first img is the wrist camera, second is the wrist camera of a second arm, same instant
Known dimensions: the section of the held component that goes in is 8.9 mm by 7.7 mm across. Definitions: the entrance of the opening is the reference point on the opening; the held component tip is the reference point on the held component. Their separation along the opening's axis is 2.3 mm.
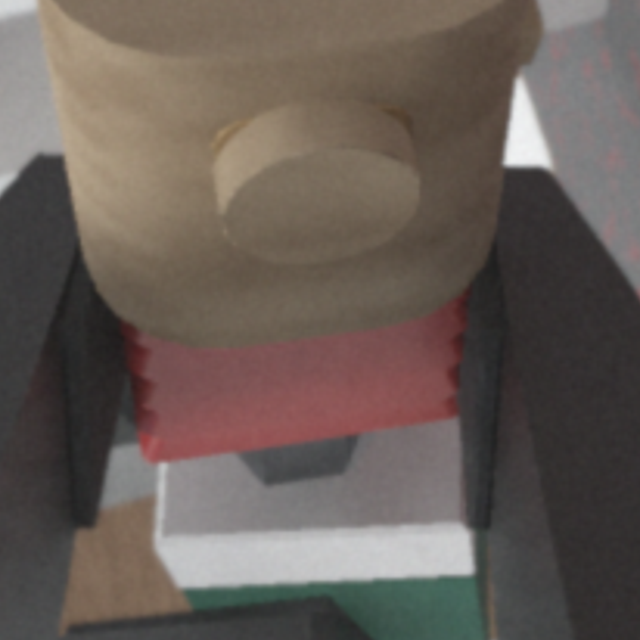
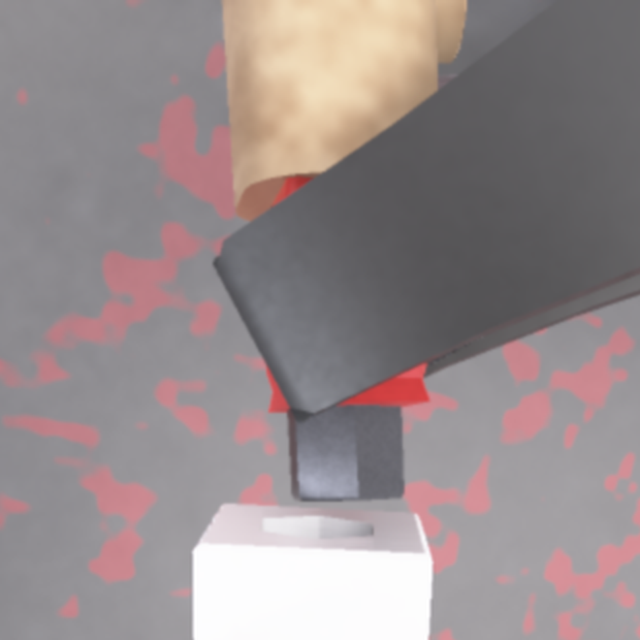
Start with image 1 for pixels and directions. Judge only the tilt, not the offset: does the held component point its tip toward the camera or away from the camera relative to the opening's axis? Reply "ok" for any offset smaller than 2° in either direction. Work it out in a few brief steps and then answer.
If it were straight, the held component would be seen about 25° from end-on
It's seen about 28° from end-on
Its rear end leans 28 - 25 = 3° away from the camera, so its tip points toward the camera
Answer: Toward

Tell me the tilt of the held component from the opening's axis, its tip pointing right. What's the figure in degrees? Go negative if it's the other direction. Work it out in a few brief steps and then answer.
Tip at [294, 422]
30 mm back along its center line: [289, 91]
If it were straight, that would be at [198, 136]
The difference has a component of 100.7 px right
At about 23.77 px/mm, that's 100.7 / 23.77 = 4.2 mm
Its rear end leans asin(4.2 / 30) = 8° that way, so its tip points left
Answer: -8

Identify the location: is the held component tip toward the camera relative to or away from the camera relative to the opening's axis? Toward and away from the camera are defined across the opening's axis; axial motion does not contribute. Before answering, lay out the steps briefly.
Image 1: tip at [294, 422], opening at [313, 403]
Image 2: tip at [347, 499], opening at [317, 527]
Let g be the gap along the axis, d the offset away from image 1's camera, and s the offset to the right in image 1
s ≈ -1.4 mm
In image 1 it looks -0.7 mm out along the axis: 0.43 g + 0.9 d + 0.01 s = -0.7
In image 2 it looks 2.1 mm out along the axis: 0.98 g - 0.05 d + 0.17 s = 2.1
Solving: g = 2.3 mm, d = -1.9 mm
Answer: Toward

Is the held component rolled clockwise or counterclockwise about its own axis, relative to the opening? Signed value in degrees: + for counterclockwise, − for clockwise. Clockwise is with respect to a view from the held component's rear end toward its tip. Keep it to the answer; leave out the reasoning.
10

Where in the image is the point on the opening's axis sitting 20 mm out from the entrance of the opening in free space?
[262, 234]

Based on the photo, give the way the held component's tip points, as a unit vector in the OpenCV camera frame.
[-0.11, 0.56, 0.82]

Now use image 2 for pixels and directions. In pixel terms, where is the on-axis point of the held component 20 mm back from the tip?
[334, 211]

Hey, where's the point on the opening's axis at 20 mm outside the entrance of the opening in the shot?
[324, 241]

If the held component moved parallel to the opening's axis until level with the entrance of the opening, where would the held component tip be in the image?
[346, 530]

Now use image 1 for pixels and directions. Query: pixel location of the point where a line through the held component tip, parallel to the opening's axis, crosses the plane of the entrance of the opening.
[299, 439]
